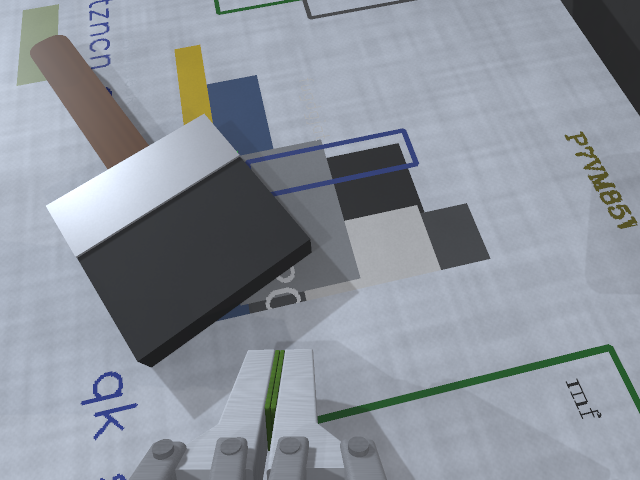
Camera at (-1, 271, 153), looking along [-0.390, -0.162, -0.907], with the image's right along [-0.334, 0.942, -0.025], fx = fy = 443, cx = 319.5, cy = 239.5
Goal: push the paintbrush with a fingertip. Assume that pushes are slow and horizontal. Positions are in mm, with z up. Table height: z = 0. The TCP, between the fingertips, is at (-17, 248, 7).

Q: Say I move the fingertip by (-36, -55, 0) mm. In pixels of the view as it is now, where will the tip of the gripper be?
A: (180, 225)

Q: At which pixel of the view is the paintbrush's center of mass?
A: (149, 187)

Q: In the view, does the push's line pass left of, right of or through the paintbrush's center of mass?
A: Through it

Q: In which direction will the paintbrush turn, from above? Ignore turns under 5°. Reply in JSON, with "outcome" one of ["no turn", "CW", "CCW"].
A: {"outcome": "no turn"}
